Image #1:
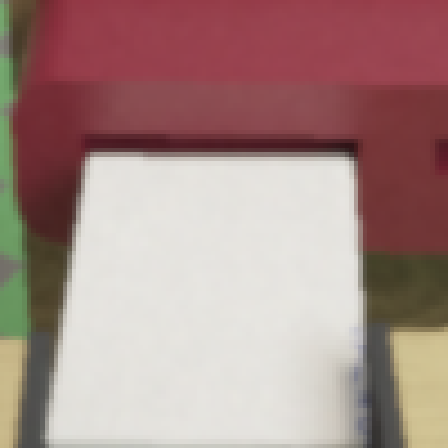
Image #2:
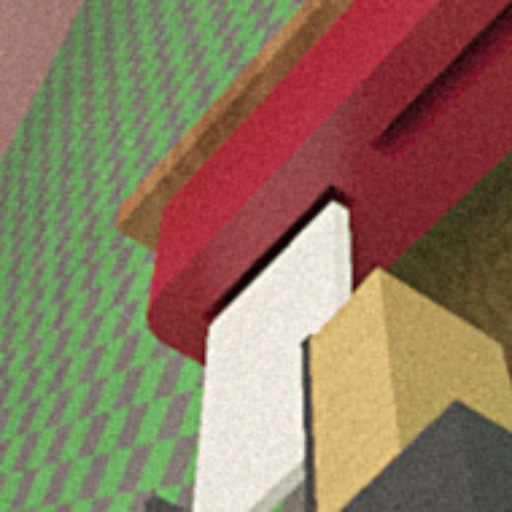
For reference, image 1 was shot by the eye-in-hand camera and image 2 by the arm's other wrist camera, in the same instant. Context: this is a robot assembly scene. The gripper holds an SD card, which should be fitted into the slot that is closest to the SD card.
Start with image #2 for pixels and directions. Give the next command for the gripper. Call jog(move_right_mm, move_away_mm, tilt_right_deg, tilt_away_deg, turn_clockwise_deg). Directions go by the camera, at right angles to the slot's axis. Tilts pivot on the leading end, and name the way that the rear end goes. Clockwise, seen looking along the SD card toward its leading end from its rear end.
jog(-0.1, 0.1, 0, 0, 0)
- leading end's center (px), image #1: (220, 166)
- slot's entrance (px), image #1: (219, 153)
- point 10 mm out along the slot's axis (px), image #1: (215, 229)
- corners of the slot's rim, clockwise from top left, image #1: (79, 134), (359, 138), (358, 173), (81, 168)
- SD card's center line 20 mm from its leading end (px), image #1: (213, 330)
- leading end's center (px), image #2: (277, 269)
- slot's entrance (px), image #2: (277, 259)
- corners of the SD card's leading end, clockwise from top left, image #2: (333, 201), (347, 210), (224, 334), (210, 326)
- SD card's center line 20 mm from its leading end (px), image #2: (273, 402)
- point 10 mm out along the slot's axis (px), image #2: (274, 321)
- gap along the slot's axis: 2 mm
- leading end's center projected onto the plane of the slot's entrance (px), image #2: (277, 258)
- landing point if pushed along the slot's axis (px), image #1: (221, 153)
